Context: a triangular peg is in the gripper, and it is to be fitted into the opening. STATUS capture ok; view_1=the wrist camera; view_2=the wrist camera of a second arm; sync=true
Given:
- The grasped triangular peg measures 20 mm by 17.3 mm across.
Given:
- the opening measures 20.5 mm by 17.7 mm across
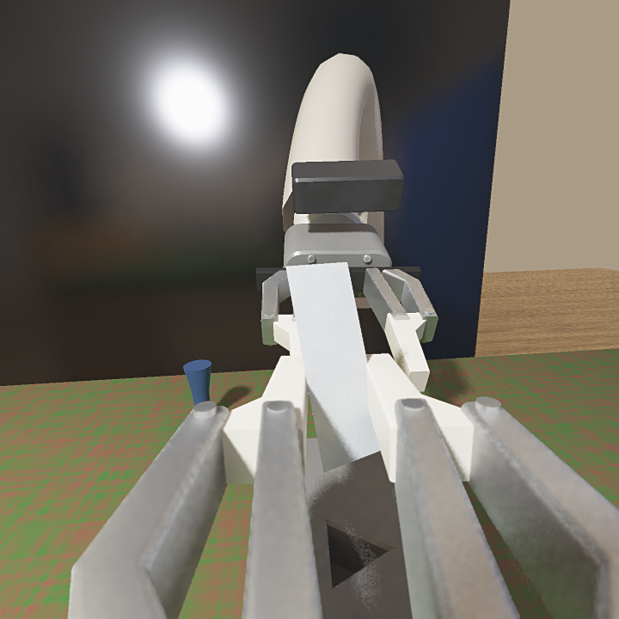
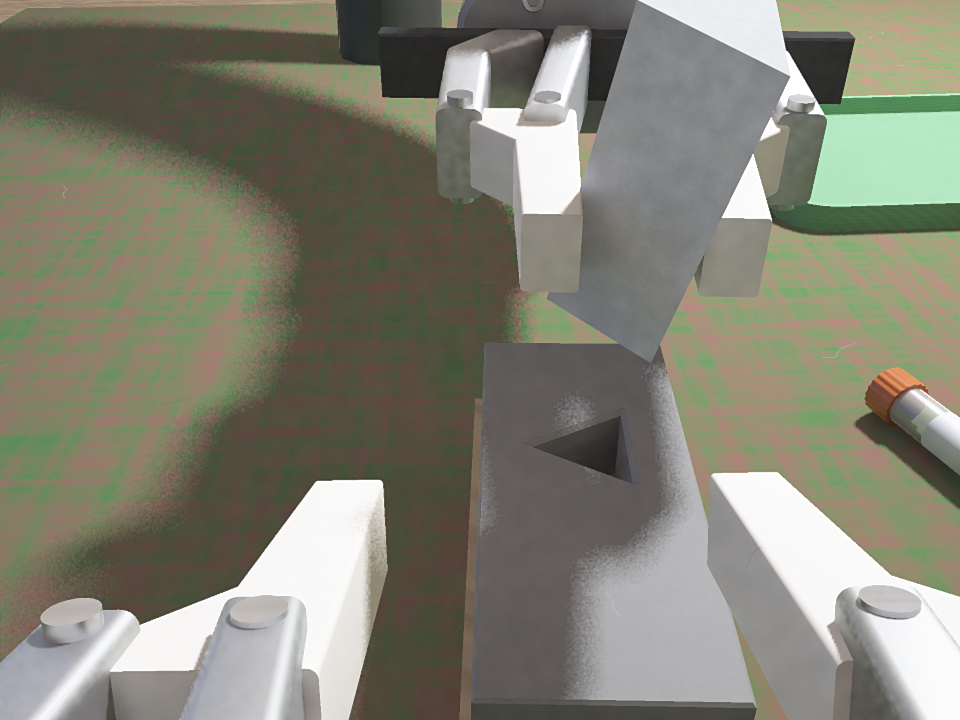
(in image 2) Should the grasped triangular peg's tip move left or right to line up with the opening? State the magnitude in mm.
left, 1.5 mm

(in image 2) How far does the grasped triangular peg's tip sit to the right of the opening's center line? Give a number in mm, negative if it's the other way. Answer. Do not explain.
1.5
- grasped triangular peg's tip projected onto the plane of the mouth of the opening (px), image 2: x=602, y=453
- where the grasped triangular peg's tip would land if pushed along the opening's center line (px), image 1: x=344, y=542

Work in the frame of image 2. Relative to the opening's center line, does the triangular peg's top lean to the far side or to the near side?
near side

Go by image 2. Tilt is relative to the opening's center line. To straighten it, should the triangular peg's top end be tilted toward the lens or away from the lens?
Away from the lens, 19 degrees.
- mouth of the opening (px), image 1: x=349, y=550
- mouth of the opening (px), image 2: x=595, y=444
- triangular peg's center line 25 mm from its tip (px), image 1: x=327, y=368
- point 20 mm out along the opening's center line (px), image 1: x=349, y=494
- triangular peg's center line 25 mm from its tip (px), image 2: x=659, y=199

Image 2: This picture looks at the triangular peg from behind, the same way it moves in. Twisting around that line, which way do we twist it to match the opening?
Counterclockwise.

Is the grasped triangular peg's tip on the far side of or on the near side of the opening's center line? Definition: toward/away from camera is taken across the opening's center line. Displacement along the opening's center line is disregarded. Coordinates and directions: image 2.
near side

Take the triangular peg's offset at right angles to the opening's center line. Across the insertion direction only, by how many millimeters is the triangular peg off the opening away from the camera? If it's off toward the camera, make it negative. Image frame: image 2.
-2.5 mm
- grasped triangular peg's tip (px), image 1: x=344, y=455

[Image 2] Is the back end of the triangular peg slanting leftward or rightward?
It slants rightward.

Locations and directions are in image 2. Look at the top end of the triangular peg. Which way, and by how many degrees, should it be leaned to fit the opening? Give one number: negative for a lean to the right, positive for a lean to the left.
+11°
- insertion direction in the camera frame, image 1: [0.03, 0.97, 0.25]
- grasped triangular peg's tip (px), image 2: x=615, y=309
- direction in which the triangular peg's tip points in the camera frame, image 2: [-0.14, 0.59, 0.80]
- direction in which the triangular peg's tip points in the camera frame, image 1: [0.18, 0.98, -0.09]

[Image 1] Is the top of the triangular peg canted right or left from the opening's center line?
left
